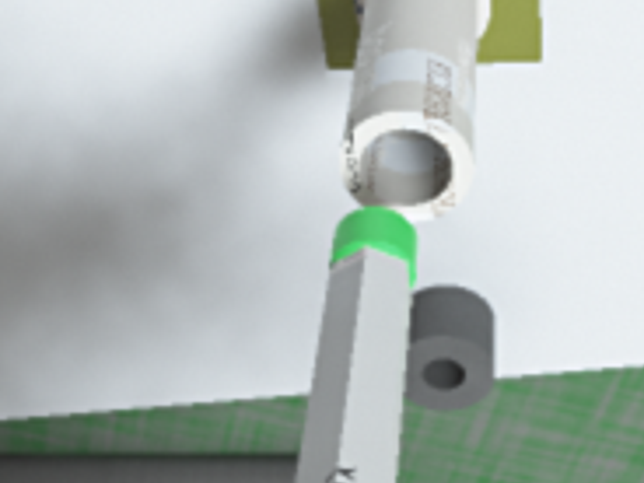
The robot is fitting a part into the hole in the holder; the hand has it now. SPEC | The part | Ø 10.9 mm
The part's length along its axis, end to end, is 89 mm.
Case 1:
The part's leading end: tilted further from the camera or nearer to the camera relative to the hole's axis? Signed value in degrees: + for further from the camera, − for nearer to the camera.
0
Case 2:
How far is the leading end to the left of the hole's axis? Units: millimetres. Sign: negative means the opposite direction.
2.9
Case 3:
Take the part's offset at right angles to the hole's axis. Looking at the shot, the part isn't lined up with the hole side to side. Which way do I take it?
Right
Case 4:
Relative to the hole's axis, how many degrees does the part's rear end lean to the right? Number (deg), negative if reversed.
0
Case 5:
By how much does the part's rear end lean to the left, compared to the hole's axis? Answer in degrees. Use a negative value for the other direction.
0
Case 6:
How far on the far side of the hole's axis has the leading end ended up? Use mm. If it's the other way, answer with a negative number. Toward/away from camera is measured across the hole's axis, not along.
3.7
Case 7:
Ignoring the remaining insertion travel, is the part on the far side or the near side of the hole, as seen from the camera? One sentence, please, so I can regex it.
It is on the far side.
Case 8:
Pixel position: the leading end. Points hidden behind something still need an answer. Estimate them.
(376, 235)
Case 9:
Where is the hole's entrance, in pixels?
(406, 168)
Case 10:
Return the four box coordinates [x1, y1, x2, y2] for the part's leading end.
[342, 208, 411, 261]
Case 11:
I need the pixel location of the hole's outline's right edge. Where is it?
(453, 173)
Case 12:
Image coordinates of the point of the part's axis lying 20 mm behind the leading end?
(364, 340)
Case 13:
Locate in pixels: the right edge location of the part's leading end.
(410, 239)
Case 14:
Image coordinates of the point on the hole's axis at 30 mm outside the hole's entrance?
(391, 317)
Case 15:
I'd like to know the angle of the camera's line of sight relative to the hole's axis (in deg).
35
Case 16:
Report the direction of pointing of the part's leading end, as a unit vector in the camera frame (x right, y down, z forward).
[0.00, -0.62, 0.78]
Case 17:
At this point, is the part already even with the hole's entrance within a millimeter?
no
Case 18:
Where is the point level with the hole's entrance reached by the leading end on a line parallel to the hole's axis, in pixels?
(382, 188)
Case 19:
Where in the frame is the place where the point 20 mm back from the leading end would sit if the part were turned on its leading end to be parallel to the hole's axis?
(364, 340)
